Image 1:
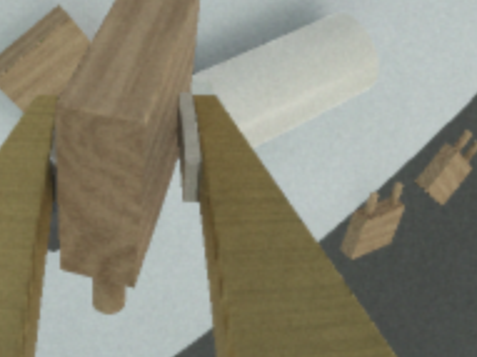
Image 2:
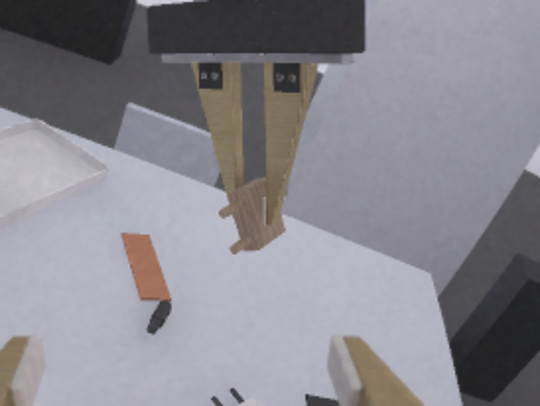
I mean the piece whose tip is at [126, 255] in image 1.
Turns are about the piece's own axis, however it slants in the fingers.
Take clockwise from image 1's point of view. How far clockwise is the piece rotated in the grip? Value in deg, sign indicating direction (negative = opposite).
15
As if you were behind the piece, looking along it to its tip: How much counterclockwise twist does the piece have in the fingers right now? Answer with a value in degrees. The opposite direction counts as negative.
-15
